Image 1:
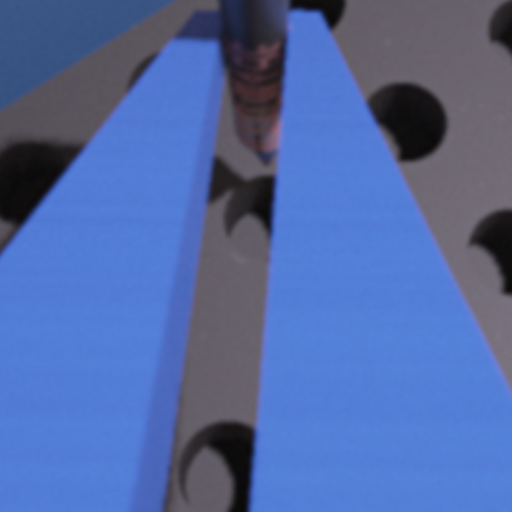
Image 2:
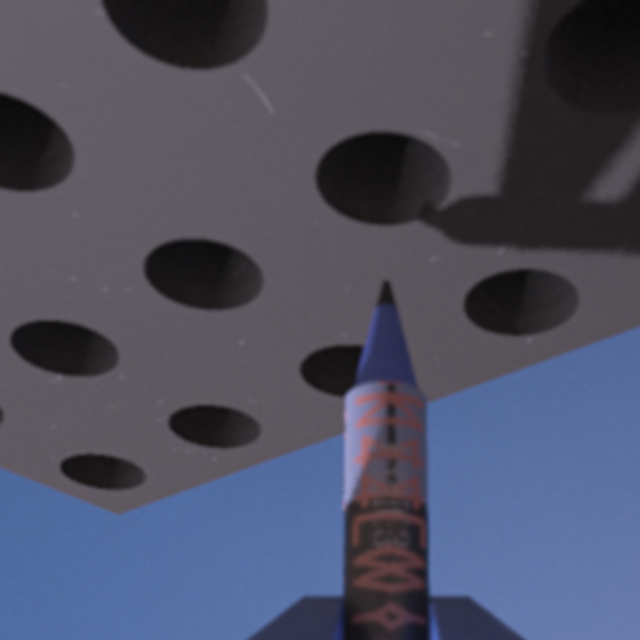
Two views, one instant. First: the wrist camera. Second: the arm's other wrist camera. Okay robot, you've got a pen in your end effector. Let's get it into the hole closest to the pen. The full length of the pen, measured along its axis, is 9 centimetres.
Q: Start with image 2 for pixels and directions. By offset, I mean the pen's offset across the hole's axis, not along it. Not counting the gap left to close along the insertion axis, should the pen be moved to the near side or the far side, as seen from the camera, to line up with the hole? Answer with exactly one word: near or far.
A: near

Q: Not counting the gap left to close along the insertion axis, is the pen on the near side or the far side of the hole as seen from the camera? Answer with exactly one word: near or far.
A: far

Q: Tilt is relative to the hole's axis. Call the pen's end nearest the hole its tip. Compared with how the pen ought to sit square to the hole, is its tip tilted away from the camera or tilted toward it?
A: Toward it

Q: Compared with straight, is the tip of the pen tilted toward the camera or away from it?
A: The tip is tilted 2° toward the camera.

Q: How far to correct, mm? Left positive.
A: 1 mm

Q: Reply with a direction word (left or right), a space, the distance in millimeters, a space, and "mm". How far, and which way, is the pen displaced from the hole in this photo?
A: right 1 mm
